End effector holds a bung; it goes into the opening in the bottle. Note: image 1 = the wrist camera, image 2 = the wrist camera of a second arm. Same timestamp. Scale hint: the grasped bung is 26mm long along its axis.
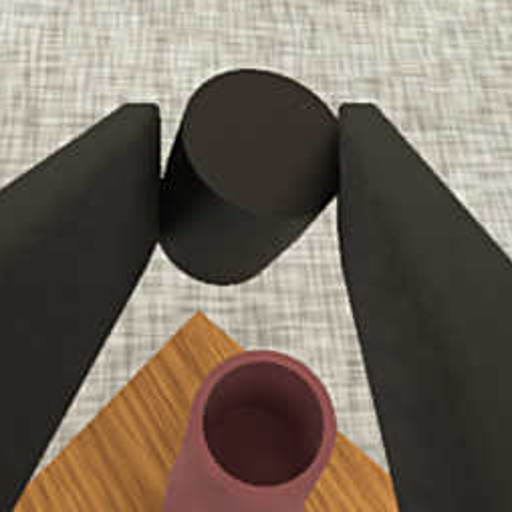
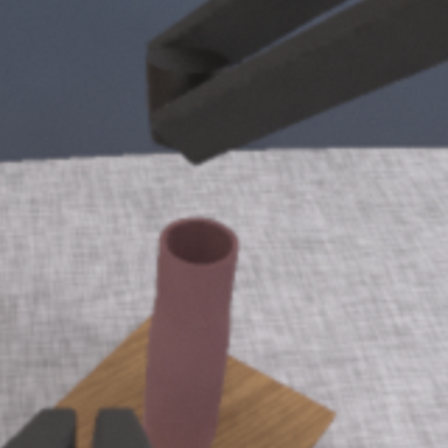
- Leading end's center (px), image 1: (216, 226)
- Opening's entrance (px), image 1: (263, 421)
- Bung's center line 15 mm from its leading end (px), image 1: (244, 178)
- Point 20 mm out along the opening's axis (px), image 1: (278, 383)
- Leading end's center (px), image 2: (183, 137)
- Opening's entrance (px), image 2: (199, 242)
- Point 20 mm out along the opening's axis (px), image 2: (203, 198)
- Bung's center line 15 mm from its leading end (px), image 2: (185, 92)
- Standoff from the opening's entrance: 56.5 mm
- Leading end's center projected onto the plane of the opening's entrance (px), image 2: (172, 271)
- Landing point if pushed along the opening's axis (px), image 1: (189, 364)

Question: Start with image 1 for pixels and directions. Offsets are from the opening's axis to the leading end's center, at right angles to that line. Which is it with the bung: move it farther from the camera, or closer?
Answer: Move it closer to the camera, 6.7 mm.

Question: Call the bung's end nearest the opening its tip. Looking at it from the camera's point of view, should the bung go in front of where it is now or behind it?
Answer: front

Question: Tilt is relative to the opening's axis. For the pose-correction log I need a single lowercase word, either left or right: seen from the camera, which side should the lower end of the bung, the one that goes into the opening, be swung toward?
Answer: right

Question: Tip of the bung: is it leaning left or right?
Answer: Left.

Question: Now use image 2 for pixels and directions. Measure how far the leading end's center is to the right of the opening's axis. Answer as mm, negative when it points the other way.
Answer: -8.4
